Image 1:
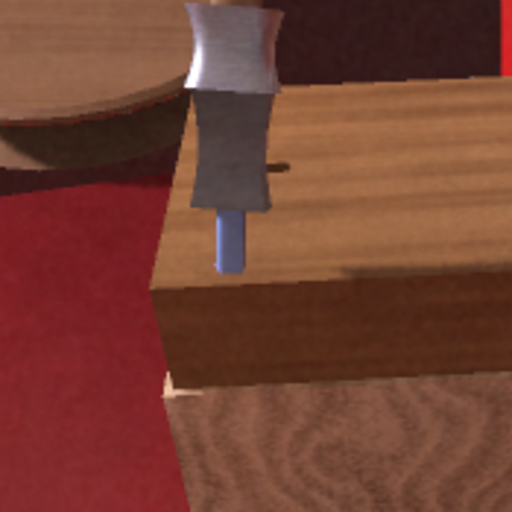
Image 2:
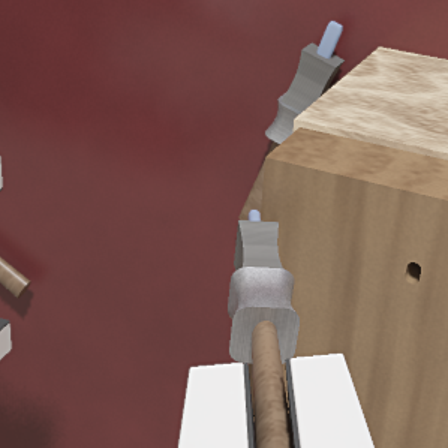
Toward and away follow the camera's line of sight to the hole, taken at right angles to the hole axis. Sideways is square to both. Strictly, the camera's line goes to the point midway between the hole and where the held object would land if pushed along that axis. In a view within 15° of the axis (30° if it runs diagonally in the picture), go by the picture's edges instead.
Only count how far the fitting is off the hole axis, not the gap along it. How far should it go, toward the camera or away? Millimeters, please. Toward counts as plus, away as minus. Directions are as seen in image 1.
-32 mm
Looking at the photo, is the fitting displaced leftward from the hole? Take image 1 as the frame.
Yes
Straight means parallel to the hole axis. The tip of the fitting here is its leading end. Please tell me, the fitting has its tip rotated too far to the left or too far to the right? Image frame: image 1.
Too far to the left.
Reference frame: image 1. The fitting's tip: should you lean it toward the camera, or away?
away
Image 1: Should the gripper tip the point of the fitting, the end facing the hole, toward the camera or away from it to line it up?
Away from it
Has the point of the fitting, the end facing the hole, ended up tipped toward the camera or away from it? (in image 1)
Toward the camera
